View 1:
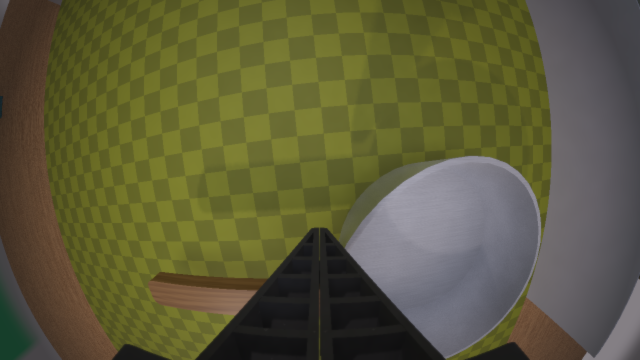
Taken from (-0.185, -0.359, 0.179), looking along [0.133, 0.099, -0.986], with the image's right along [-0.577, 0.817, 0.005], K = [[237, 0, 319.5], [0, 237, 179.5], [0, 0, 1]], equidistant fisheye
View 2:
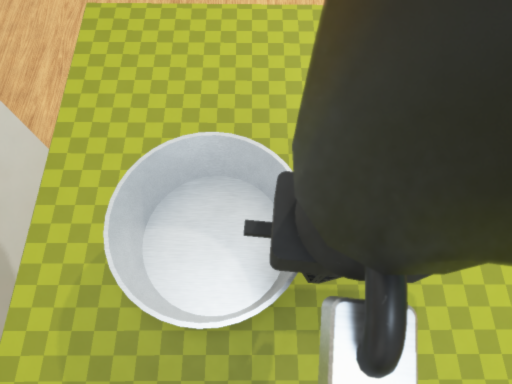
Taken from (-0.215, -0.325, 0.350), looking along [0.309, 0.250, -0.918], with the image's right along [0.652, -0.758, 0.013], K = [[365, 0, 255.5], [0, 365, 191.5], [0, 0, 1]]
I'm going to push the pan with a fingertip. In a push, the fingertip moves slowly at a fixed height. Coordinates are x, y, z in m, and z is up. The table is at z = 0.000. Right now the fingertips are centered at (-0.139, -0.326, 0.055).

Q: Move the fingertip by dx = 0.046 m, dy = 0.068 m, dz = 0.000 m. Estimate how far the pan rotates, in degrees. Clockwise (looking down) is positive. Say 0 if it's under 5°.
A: -31
